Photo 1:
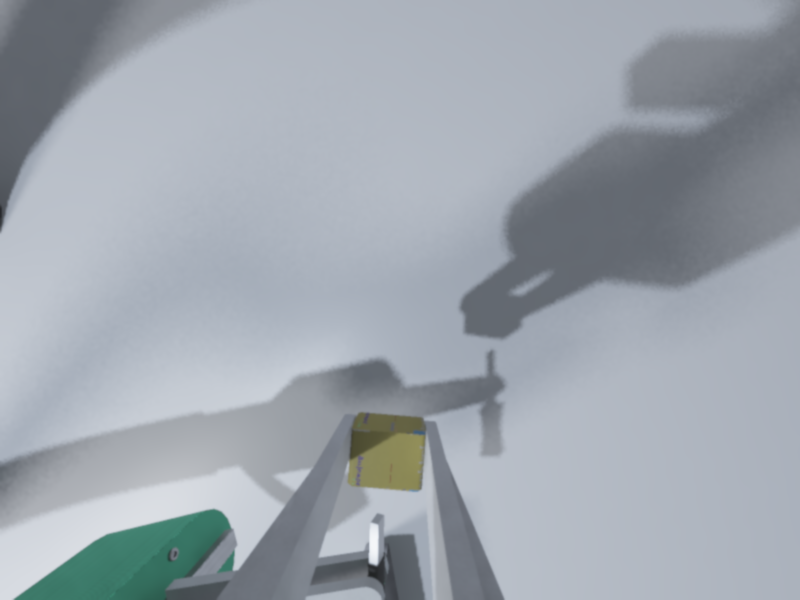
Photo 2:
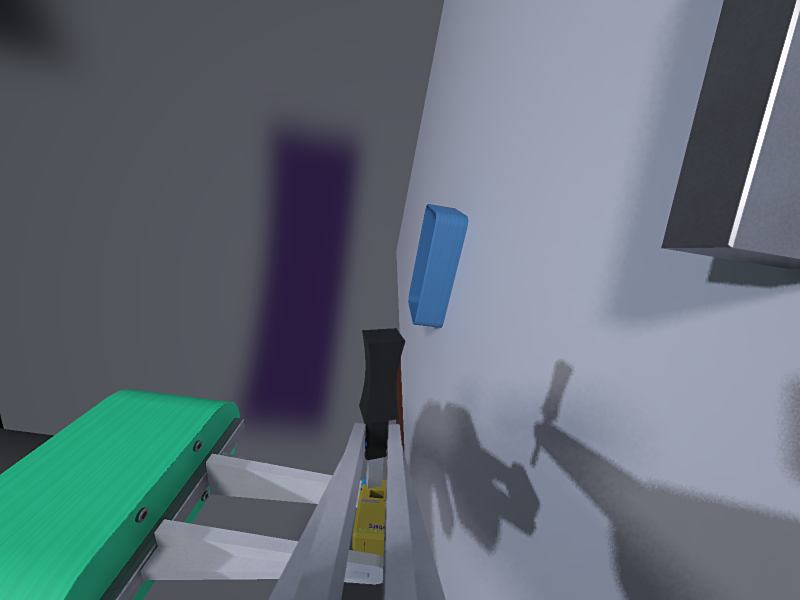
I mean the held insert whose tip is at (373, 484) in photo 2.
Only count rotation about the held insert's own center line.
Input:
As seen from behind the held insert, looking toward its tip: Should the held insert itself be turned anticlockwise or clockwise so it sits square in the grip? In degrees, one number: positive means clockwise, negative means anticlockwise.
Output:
17
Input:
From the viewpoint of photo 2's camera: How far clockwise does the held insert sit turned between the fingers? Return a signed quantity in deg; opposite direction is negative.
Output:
-17
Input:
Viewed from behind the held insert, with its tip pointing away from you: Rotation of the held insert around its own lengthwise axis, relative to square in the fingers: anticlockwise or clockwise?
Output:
anticlockwise
